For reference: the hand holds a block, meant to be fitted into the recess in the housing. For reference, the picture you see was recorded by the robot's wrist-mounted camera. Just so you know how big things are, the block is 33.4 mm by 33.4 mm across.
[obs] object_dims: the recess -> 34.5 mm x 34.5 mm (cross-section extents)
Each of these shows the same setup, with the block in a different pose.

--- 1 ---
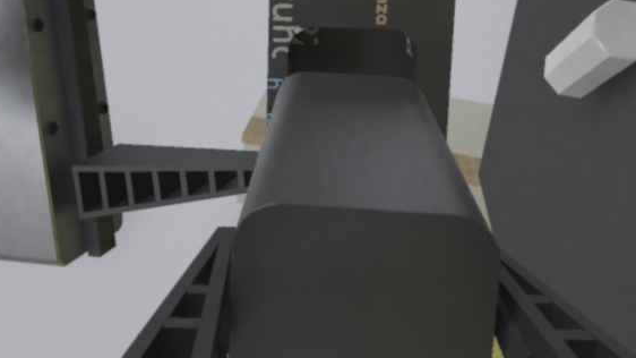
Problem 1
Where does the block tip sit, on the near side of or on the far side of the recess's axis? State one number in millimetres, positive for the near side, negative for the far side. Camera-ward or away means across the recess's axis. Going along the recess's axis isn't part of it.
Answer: -4
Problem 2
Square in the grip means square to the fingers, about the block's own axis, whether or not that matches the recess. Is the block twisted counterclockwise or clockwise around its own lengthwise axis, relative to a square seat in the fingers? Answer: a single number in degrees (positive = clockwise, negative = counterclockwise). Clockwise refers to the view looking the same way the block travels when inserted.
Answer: 1
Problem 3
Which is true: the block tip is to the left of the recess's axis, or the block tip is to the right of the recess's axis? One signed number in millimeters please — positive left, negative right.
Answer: 5
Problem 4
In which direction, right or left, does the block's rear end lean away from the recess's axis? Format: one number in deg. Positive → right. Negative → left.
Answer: -4
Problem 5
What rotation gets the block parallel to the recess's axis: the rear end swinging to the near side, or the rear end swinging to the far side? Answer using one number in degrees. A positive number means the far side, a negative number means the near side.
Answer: 1
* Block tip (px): (347, 145)
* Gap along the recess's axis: 28 mm

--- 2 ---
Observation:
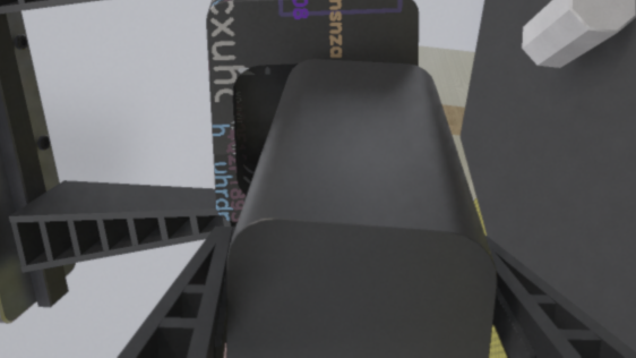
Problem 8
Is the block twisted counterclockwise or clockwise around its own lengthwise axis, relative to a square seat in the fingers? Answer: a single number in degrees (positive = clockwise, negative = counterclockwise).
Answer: 0
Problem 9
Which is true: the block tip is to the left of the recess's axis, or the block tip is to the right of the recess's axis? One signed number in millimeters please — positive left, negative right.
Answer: -11
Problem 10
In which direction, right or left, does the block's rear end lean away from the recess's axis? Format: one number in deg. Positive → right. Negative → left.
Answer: -8
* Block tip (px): (358, 131)
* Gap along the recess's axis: 5 mm

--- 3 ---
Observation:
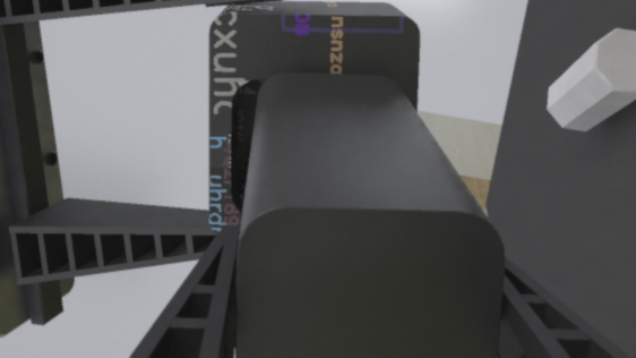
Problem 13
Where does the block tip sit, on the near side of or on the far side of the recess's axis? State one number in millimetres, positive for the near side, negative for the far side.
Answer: 2
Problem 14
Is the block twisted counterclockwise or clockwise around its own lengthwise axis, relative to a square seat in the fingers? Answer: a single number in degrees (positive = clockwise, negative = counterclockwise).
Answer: 0
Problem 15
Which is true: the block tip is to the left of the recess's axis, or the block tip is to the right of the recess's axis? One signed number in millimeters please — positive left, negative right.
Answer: -6
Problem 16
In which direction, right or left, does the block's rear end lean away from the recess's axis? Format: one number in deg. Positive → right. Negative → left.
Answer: 1
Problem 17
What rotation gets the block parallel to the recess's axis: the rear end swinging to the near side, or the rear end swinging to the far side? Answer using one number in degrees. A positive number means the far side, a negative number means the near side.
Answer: -2
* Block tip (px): (329, 144)
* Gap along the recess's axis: 4 mm

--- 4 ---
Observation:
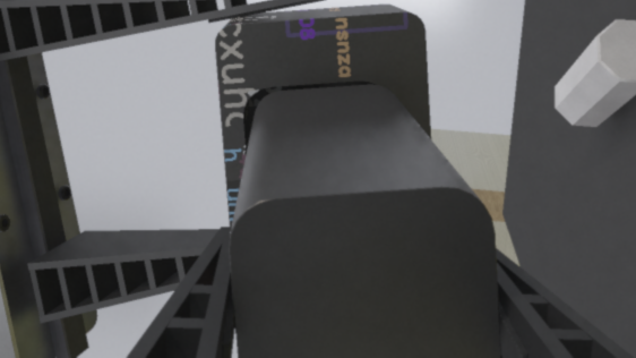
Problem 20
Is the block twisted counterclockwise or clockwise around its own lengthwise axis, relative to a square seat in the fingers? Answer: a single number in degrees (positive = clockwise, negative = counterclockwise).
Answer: -6
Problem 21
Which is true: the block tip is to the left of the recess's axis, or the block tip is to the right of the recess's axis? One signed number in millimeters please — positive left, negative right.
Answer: -2
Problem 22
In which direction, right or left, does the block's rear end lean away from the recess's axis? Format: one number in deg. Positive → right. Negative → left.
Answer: 0
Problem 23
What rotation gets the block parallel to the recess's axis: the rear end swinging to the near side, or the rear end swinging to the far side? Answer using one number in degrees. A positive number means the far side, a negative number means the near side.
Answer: 0
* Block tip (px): (330, 159)
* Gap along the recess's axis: 3 mm

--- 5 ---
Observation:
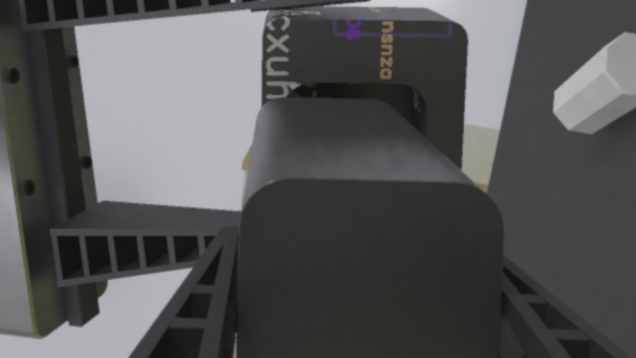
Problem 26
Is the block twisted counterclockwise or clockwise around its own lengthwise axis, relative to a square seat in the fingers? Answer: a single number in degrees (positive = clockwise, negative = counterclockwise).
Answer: 0
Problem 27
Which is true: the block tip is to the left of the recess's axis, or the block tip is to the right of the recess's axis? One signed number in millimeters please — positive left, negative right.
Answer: 7
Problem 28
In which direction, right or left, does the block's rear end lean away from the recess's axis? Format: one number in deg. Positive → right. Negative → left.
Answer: 2
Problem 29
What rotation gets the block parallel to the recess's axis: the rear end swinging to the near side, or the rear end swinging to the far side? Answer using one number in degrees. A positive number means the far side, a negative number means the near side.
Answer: 5
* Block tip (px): (326, 170)
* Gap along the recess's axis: 8 mm

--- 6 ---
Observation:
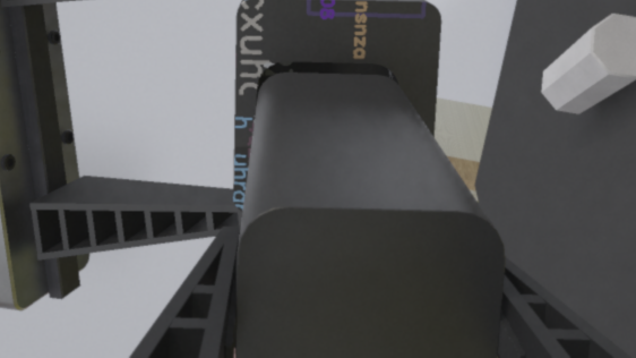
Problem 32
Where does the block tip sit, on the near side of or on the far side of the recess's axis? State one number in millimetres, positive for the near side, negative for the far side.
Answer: 0
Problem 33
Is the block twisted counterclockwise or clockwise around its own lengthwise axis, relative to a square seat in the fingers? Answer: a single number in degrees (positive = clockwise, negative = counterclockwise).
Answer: 0
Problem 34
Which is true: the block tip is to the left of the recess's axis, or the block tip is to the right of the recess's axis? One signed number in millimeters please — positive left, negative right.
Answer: 0
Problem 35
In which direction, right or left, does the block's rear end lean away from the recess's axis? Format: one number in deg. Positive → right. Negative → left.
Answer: 0
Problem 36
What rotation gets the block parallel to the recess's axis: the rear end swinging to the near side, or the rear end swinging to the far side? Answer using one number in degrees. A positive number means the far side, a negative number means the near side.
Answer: 0
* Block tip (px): (329, 144)
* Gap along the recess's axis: 10 mm

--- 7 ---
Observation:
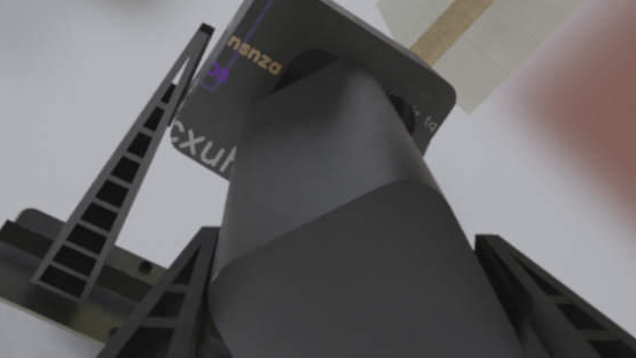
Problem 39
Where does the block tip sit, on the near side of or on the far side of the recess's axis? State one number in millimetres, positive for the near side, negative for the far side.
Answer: 0
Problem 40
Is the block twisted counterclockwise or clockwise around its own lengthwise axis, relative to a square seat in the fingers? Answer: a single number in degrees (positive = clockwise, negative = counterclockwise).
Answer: -29
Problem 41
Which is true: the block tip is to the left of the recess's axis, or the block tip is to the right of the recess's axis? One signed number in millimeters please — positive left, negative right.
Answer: 0
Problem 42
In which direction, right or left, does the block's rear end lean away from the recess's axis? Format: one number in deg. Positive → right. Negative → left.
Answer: -2
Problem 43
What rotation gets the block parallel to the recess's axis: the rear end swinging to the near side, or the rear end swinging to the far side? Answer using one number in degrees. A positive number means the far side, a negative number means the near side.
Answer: 1
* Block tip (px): (329, 144)
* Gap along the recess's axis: 7 mm

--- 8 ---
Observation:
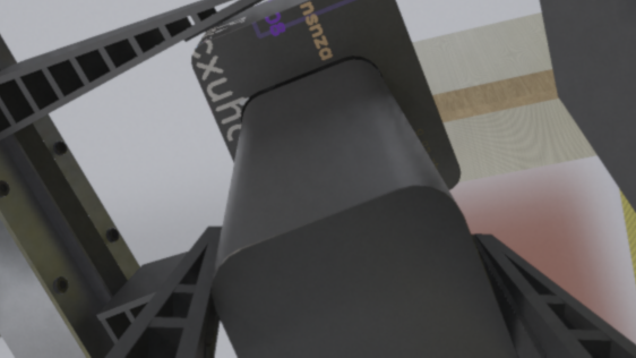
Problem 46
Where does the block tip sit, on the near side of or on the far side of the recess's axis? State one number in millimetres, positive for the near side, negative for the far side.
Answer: 0
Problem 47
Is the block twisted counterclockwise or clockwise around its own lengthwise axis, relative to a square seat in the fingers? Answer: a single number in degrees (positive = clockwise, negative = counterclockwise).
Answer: -24
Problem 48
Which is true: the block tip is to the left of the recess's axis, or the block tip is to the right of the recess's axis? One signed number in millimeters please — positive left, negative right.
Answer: 0
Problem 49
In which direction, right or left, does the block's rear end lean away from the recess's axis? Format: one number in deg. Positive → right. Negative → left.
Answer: 0
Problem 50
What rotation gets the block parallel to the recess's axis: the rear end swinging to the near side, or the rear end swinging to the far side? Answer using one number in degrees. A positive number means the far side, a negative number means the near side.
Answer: 0
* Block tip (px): (329, 144)
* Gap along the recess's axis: 2 mm
